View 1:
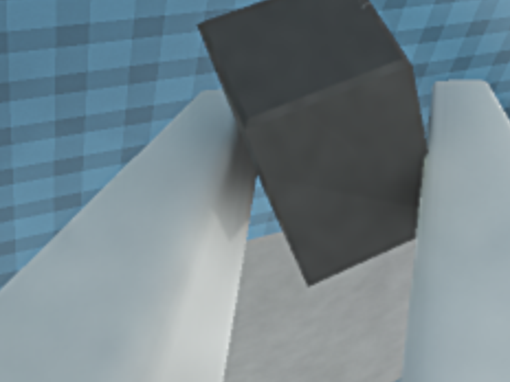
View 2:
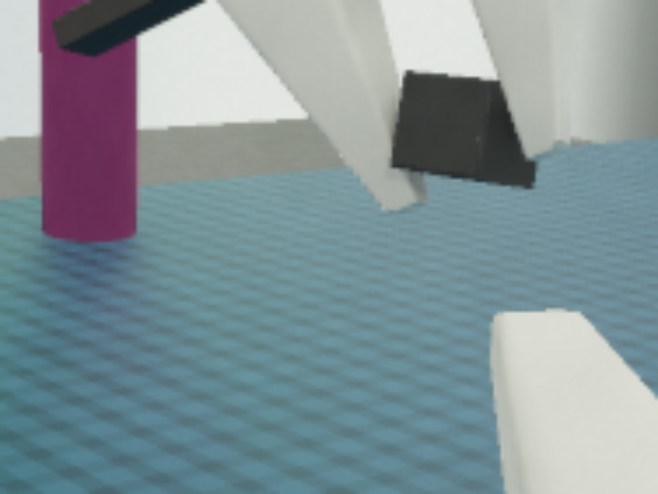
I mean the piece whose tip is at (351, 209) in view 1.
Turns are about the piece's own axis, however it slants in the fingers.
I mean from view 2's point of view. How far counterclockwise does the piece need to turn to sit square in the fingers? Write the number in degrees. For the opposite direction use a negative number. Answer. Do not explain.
28
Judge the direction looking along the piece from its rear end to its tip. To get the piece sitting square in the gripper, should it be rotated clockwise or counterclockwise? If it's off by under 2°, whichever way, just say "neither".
clockwise
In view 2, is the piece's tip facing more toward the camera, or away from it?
toward
